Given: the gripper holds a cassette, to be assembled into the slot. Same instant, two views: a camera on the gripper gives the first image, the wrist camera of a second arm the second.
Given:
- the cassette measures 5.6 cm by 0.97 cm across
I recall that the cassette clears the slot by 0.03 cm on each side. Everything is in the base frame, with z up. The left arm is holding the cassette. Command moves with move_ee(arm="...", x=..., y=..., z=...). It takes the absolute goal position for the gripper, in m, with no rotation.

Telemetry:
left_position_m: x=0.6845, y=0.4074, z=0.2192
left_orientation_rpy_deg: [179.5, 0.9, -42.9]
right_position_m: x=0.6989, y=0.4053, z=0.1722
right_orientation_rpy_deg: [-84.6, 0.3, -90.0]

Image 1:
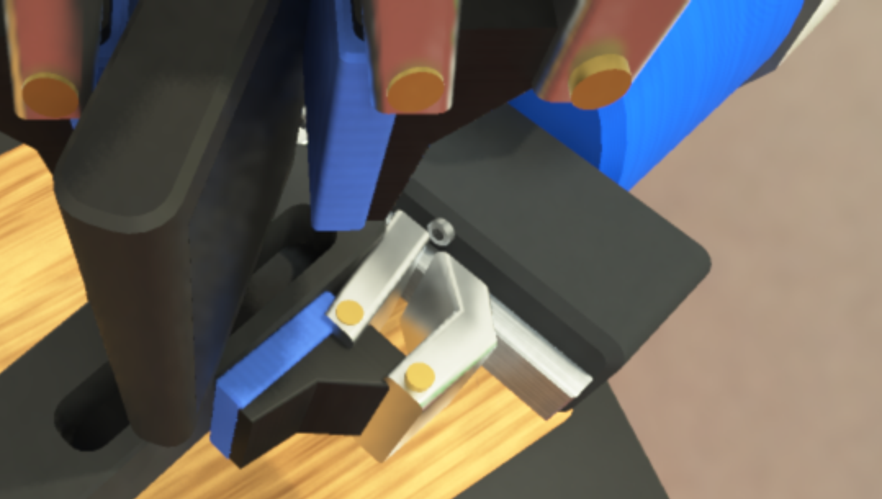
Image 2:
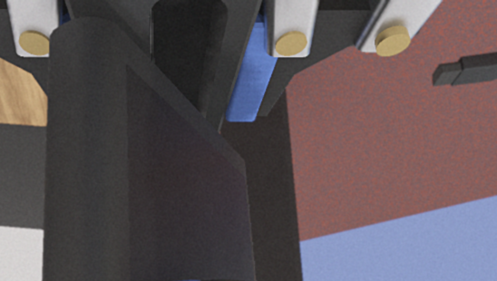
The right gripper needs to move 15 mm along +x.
move_ee(arm="right", x=0.7139, y=0.4053, z=0.1722)

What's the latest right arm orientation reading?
[-84.6, 0.3, -90.0]
